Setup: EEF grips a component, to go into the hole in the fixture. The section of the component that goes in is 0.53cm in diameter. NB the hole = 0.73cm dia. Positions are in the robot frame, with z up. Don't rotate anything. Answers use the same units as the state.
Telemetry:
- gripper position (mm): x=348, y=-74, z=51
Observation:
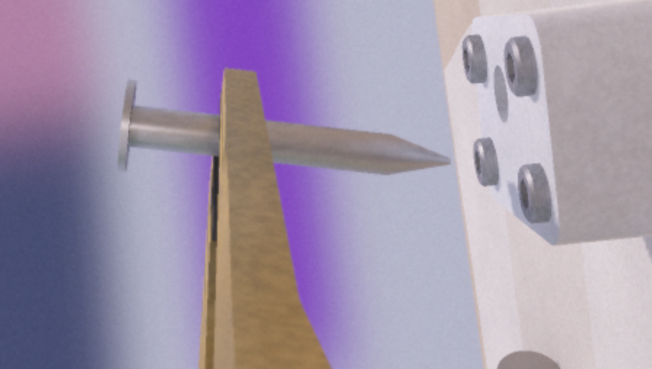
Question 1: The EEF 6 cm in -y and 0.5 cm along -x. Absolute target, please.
x=343, y=-134, z=51

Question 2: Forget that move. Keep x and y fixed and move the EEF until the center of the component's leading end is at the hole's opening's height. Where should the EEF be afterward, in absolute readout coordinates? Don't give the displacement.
x=348, y=-74, z=45
